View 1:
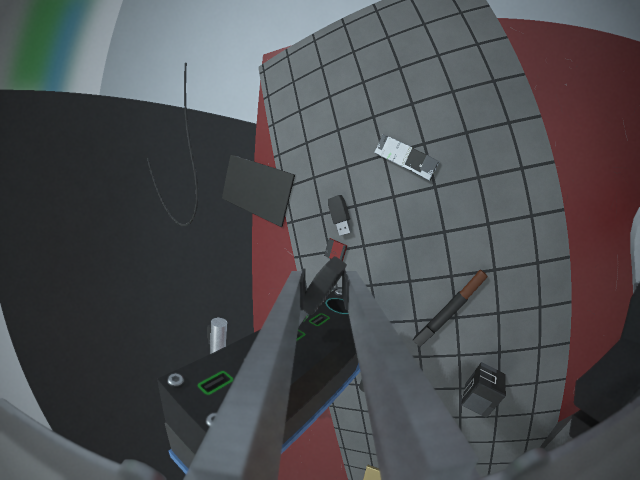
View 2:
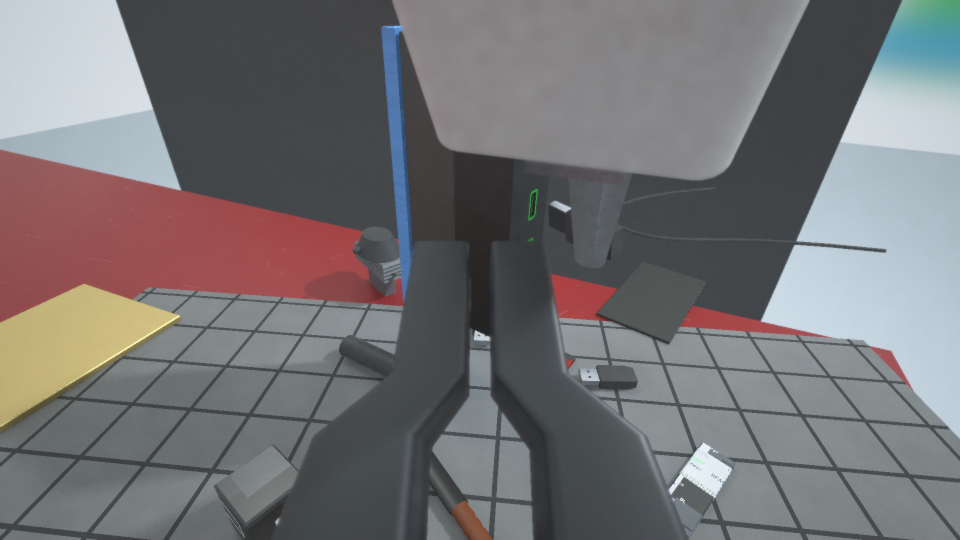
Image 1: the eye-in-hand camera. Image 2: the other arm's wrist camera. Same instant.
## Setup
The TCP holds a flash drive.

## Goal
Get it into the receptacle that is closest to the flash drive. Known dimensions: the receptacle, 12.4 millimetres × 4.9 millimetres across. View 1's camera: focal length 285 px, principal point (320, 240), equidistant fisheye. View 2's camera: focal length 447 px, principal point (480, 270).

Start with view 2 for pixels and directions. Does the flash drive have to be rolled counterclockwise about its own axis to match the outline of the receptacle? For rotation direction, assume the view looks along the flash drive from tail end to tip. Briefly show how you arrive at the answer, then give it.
Across its tip, its midline runs from (551, 202) to (552, 224)
Matched to the receptacle, that would run from (553, 201) to (550, 225)
So it's rolled about 12° counterclockwise
Answer: no
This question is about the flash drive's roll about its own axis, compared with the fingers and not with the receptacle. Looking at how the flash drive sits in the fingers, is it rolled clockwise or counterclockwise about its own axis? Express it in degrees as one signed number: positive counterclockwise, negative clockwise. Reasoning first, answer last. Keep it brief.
Across its tip, its midline runs from (551, 202) to (552, 224)
Square in the fingers, that would run from (547, 205) to (556, 221)
So it's rolled about 25° clockwise
Answer: -25
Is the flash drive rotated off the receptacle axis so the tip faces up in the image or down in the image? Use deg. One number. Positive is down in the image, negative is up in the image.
-8
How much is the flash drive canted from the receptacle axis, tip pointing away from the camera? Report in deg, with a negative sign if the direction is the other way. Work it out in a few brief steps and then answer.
If it were straight, the flash drive would be seen about 68° from end-on
It's seen about 52° from end-on
Its tail end leans 68 - 52 = 16° closer to the camera, so its tip points farther from the camera
Answer: +16
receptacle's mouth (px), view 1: (293, 336)
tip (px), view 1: (299, 319)
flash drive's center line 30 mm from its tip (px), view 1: (328, 276)
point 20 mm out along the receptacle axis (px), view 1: (300, 303)
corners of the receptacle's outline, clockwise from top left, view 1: (281, 338), (296, 329), (303, 334), (289, 343)
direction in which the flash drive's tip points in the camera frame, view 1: [-0.47, 0.79, 0.41]
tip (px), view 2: (551, 213)
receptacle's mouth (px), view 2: (532, 204)
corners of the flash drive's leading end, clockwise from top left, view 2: (547, 204), (554, 200), (555, 222), (548, 226)
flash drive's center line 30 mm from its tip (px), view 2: (603, 238)
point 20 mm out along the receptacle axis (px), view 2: (572, 215)
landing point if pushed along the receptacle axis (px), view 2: (531, 207)
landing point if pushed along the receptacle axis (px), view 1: (295, 336)
